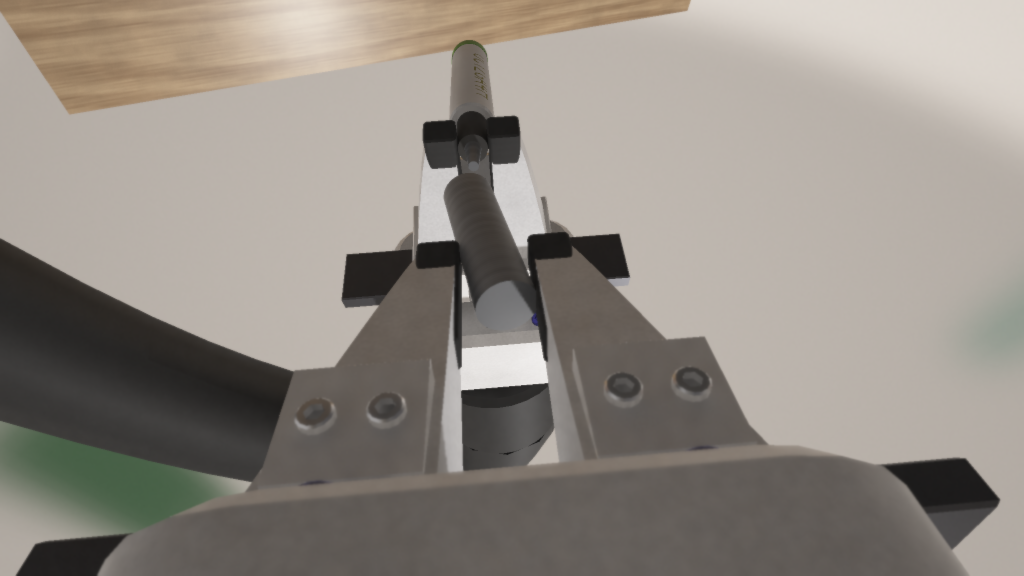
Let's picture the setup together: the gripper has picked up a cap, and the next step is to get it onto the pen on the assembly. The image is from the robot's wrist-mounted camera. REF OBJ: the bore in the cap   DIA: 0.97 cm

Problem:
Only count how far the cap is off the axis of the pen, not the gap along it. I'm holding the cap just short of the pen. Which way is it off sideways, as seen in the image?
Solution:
Left.

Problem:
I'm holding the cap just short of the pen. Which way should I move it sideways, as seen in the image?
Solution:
Right.

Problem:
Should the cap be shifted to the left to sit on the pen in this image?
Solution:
No

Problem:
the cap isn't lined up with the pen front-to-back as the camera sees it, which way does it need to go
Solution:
forward, toward the camera

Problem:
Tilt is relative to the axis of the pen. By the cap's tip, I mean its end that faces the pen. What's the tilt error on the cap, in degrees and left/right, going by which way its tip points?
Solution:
9° left

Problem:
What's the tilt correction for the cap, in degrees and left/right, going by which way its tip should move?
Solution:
9° right

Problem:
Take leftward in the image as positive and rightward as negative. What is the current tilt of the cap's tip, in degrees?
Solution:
9°
